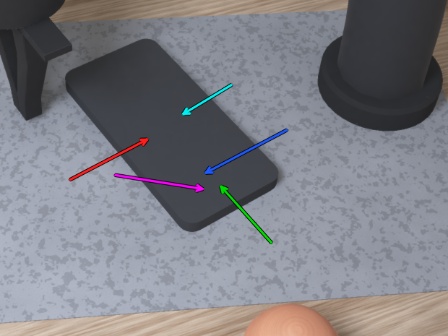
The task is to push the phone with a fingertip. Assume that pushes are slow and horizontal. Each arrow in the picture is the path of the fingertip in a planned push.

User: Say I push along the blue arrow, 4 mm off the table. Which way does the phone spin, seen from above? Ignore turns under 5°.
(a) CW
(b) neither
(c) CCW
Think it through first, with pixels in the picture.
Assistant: The push goes from [286, 130] to [205, 172].
In the picture, it goes mostly left.
The center of mass is at [167, 127].
The push's line passes below the center of mass.
Pushing left, below the center of mass, turns it clockwise.
Answer: a
